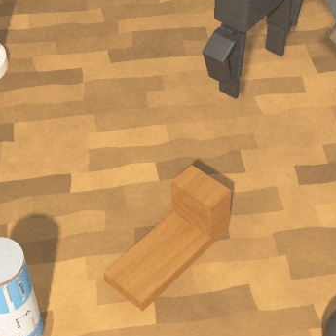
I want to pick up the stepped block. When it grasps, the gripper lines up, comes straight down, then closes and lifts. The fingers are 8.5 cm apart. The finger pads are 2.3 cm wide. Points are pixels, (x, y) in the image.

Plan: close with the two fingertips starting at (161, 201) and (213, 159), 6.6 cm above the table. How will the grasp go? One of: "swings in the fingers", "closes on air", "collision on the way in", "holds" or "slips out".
holds
